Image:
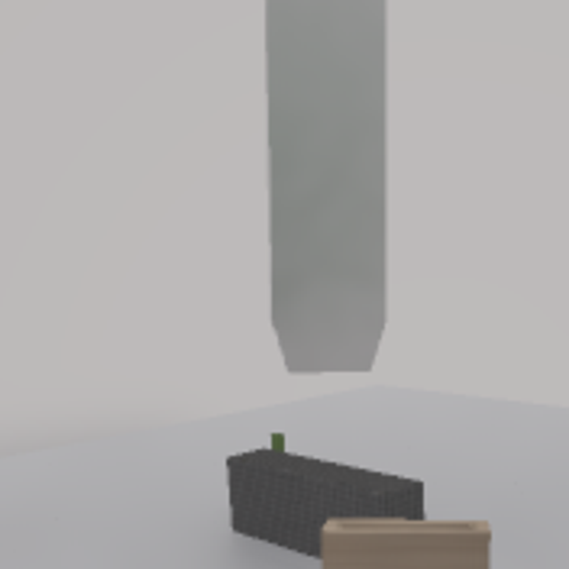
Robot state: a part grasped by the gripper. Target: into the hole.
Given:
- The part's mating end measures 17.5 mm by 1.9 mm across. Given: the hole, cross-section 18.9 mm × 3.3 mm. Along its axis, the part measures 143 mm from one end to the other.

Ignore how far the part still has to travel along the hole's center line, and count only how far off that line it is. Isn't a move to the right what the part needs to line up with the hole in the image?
Yes

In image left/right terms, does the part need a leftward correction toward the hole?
No

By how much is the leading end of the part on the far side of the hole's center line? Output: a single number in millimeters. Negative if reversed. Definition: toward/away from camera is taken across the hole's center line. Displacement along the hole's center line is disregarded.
13

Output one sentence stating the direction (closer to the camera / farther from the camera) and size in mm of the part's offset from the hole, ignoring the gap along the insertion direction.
The part is 13 mm farther from the camera.

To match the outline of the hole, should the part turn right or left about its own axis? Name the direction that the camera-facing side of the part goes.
left

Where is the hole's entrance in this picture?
(407, 525)

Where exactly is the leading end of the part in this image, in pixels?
(329, 372)

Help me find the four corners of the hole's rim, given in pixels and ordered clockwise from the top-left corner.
(341, 522), (474, 523), (474, 528), (338, 527)

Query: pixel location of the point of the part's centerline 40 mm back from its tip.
(327, 98)

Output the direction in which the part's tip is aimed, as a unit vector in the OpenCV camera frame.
[-0.01, 0.99, 0.11]

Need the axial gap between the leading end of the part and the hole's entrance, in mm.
21 mm

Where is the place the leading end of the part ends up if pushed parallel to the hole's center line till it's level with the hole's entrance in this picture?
(331, 507)

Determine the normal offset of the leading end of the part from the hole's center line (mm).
17 mm
